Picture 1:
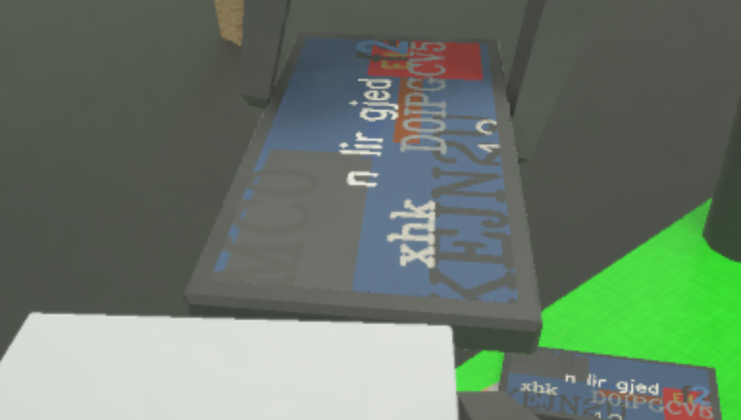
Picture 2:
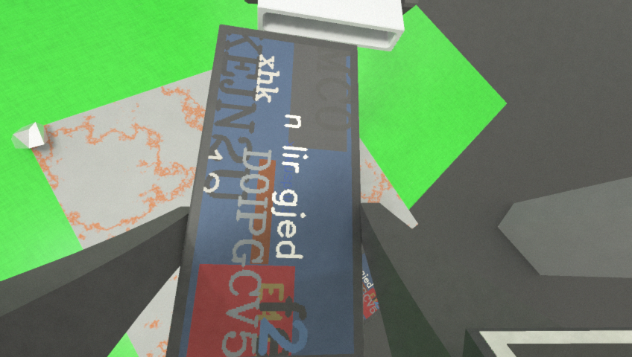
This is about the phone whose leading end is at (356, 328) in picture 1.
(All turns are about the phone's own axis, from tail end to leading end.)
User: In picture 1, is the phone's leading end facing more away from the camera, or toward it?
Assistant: toward
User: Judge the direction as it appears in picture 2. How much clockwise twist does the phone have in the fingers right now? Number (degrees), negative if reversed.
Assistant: 12
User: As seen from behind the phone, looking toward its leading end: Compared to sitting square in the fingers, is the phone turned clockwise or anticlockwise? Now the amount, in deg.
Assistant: clockwise, 12 deg
